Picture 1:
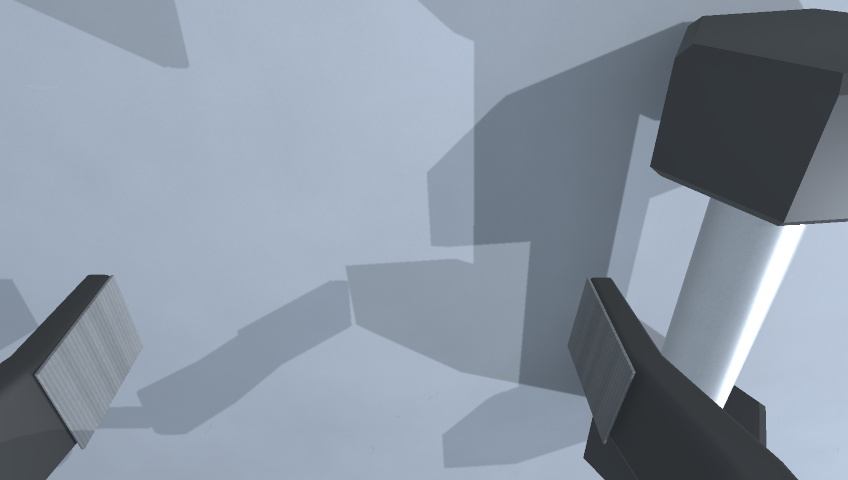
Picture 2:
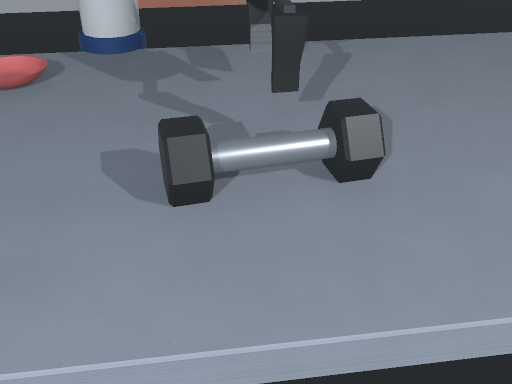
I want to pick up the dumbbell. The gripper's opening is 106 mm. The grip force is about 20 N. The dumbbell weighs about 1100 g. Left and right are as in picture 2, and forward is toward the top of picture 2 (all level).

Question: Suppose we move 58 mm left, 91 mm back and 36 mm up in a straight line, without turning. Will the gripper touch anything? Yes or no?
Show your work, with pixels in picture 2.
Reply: Path of the gripper's tip: [271, 69] to [198, 63]
Height above the table: 55 mm to 90 mm
Nothing is in the way.
Answer: No
